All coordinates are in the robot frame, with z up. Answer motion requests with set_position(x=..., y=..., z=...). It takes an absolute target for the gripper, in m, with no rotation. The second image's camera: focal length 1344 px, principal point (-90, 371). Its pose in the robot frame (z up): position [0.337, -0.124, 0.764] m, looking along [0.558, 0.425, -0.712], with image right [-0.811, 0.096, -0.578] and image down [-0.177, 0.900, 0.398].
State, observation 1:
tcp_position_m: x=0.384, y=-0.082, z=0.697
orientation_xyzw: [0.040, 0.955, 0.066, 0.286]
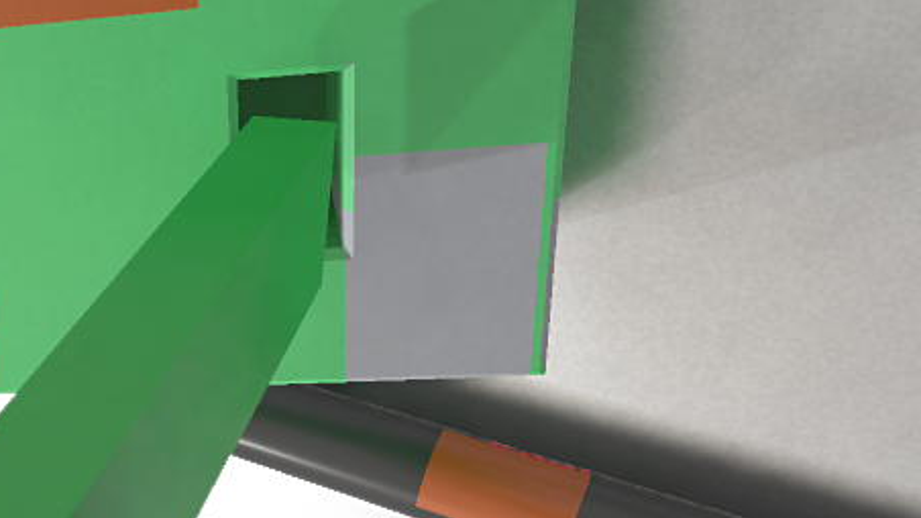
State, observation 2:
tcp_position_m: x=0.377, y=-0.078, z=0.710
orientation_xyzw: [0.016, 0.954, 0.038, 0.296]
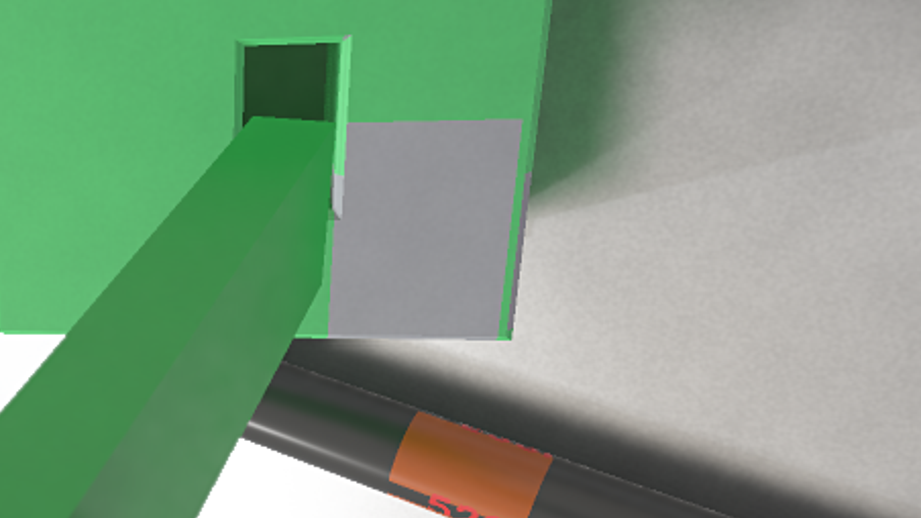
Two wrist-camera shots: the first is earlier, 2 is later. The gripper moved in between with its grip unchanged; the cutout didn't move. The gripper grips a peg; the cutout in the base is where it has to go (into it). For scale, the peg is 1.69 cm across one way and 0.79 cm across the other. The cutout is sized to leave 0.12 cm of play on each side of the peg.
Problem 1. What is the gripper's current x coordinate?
0.377

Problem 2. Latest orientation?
[0.016, 0.954, 0.038, 0.296]
